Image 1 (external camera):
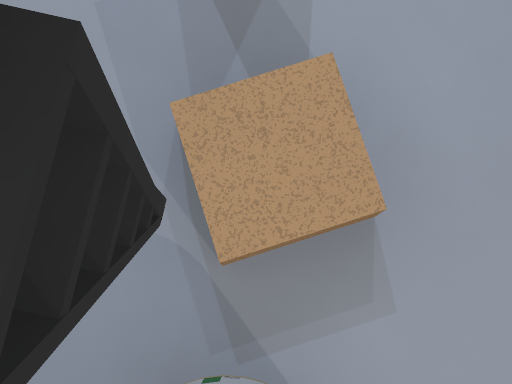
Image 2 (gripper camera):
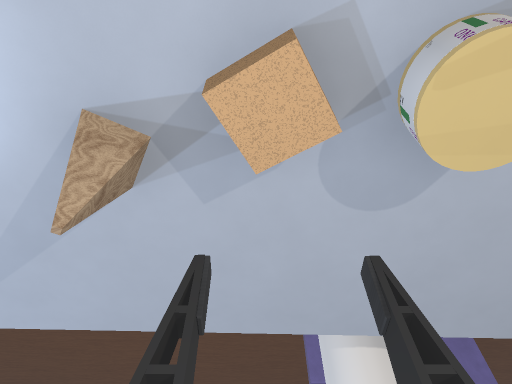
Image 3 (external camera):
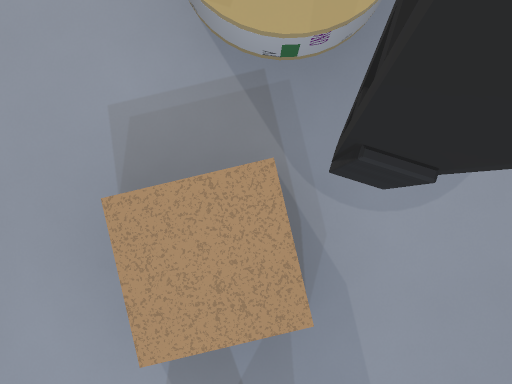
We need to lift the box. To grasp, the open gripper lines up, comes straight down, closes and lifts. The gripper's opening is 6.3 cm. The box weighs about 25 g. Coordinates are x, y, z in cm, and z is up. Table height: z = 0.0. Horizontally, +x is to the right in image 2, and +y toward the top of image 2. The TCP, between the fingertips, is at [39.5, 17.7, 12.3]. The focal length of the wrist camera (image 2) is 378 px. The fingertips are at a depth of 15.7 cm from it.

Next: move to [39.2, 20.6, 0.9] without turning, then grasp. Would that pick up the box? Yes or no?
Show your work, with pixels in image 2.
Open fingertips: [218, 99] and [320, 100]
Their height above the table: 0.9 cm
Way in: a finger hits the box at [324, 118].
Answer: No
